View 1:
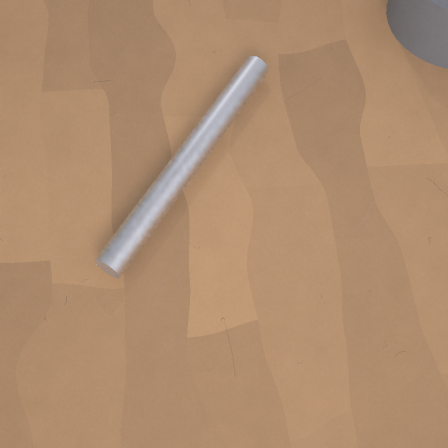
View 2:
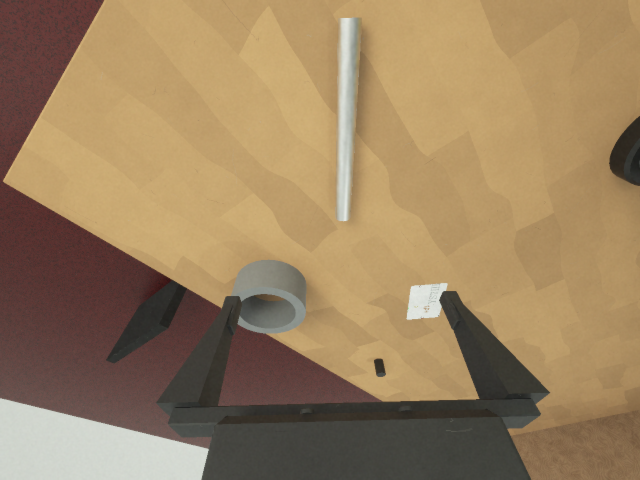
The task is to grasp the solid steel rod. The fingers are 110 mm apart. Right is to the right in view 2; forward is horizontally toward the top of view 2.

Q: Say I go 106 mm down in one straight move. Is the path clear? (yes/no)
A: yes
